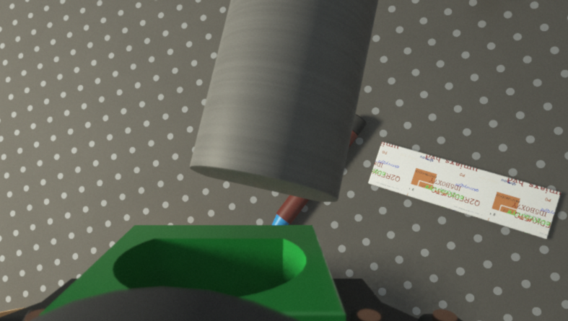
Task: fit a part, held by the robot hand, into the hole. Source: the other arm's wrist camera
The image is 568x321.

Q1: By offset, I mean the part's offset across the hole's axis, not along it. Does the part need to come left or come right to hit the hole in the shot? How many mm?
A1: Left, 12.5 mm
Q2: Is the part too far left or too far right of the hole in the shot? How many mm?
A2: Right, 12.5 mm
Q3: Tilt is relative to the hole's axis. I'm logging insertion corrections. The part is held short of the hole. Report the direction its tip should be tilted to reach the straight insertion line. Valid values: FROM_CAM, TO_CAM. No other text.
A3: FROM_CAM
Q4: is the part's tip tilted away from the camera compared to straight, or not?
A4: no
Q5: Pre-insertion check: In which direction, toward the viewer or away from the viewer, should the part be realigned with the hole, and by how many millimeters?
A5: Toward the viewer, 11.4 mm
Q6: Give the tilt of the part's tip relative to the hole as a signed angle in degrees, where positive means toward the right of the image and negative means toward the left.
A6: -14°
